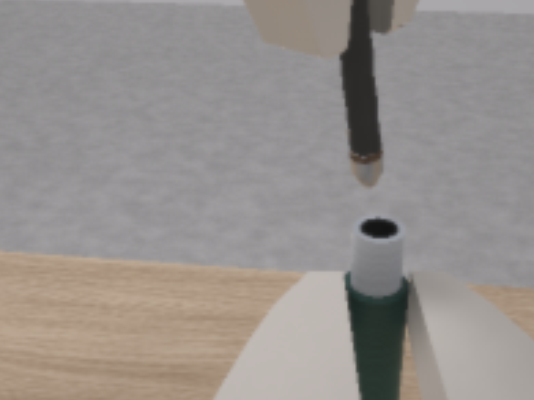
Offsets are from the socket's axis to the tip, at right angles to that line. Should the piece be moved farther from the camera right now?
No
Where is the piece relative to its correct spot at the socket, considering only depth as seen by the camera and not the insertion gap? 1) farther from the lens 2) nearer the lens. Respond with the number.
1
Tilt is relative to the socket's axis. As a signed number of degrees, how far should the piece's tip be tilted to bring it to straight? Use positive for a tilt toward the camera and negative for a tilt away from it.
+11°
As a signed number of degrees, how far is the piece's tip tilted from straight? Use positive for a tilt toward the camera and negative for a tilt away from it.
-11°
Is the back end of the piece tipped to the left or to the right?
left
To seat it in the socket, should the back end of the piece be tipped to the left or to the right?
right
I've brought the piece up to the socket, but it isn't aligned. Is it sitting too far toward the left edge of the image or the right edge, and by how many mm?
The left edge, 2.3 mm
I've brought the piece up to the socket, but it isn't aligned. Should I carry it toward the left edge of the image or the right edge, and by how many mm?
The right edge, 2.3 mm
